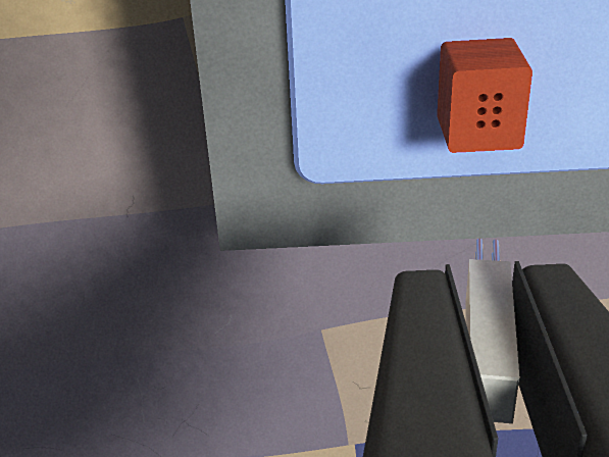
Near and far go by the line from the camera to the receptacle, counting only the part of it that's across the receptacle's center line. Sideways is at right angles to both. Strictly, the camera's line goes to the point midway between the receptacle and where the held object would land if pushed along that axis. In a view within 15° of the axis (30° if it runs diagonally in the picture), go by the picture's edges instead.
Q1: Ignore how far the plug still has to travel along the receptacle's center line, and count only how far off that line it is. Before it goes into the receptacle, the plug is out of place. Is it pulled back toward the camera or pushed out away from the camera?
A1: Pushed out
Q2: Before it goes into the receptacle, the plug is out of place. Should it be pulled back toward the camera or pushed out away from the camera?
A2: Pulled back
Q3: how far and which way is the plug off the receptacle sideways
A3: 8.8 mm left
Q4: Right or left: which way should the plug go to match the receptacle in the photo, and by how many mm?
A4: Right, 8.8 mm
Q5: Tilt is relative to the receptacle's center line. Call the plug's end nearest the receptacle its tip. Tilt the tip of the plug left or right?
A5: Left
